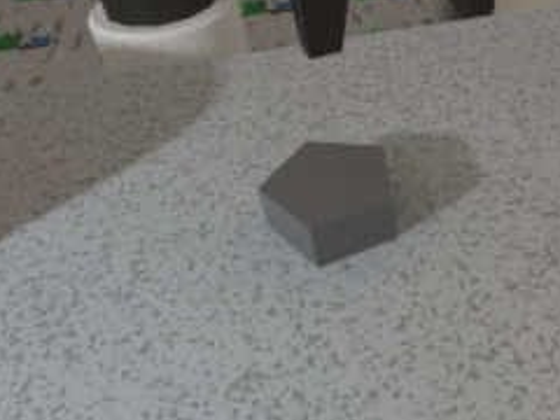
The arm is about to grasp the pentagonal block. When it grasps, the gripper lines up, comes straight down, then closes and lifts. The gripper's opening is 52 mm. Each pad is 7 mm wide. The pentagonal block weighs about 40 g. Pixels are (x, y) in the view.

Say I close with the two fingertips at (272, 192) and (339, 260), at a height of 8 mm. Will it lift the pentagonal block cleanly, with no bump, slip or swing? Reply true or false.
true
